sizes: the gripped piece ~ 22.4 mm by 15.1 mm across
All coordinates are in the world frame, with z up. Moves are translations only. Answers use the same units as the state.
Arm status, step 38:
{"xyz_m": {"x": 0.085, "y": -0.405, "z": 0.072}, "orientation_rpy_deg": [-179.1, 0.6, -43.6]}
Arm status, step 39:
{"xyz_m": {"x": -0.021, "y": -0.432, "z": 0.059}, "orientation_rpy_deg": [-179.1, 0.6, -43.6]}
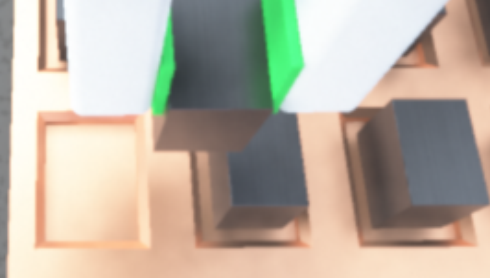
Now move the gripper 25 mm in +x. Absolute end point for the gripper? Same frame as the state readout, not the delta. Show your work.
Now at {"x": -0.021, "y": -0.432, "z": 0.059}
Move by {"x": 0.025, "y": 0.000, "z": 0.000}
x: -0.021 + 0.025 = 0.004
y: -0.432 + 0.000 = -0.432
z: 0.059 + 0.000 = 0.059
Final answer: {"x": 0.004, "y": -0.432, "z": 0.059}
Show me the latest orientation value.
[-179.1, 0.6, -43.6]
